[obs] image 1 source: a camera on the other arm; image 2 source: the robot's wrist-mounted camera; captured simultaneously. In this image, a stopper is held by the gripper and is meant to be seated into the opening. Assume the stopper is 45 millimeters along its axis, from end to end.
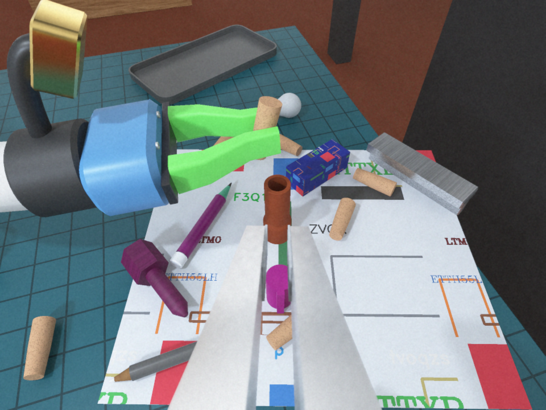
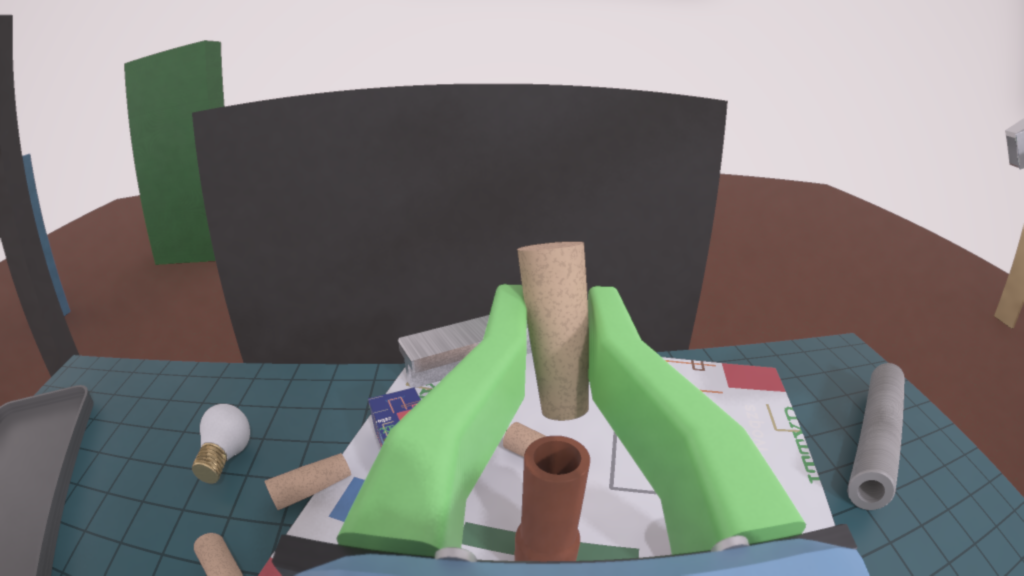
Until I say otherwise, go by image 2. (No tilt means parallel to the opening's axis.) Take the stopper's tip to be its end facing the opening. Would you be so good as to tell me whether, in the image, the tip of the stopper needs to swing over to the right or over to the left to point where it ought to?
It needs to swing 9° over to the left.
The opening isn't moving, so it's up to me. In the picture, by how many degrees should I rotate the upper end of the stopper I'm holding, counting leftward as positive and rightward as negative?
-9°
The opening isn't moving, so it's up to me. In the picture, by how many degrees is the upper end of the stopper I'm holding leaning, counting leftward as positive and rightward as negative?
9°
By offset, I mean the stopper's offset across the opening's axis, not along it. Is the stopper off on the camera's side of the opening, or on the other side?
the camera's side
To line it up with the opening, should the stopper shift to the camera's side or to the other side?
the other side
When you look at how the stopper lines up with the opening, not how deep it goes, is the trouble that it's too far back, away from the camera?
No
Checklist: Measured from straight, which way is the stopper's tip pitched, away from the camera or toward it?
The tip is pitched 14° toward the camera.
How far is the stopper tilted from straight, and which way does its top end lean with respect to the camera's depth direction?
14 degrees, top end away from the camera
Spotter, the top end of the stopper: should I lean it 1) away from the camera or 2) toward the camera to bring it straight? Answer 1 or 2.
2
